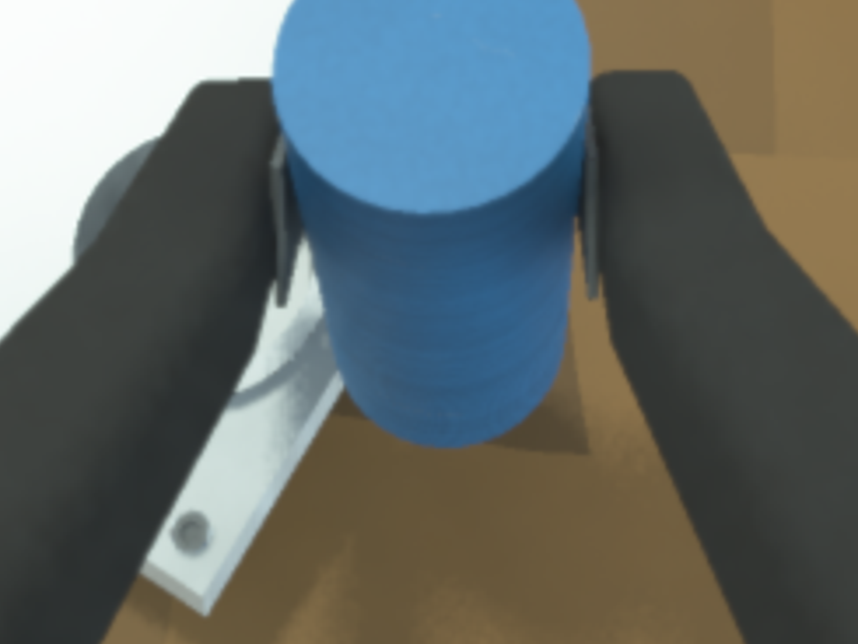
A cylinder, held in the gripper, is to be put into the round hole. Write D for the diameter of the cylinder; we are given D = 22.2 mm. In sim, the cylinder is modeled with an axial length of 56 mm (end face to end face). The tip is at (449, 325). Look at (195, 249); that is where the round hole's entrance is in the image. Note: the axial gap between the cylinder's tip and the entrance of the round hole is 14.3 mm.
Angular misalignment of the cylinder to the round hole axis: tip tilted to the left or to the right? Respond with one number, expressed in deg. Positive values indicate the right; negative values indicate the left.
7
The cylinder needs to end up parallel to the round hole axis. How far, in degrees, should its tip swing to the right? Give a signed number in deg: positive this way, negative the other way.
-7
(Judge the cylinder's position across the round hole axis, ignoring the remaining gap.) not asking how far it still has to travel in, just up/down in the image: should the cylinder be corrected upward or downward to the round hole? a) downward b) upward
b
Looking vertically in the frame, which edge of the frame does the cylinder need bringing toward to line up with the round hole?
The top edge
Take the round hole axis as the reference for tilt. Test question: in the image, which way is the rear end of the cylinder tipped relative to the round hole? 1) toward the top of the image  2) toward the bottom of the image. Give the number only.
1
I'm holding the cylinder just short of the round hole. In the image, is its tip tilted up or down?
Down
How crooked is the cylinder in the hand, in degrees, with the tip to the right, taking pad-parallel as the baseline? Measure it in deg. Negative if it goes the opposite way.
0
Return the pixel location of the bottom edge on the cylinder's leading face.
(446, 447)
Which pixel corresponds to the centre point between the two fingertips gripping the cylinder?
(441, 137)
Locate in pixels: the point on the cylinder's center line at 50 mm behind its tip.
(433, 94)
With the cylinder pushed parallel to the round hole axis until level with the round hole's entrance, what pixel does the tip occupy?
(435, 336)
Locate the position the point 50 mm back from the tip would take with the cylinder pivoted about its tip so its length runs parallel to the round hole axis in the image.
(522, 268)
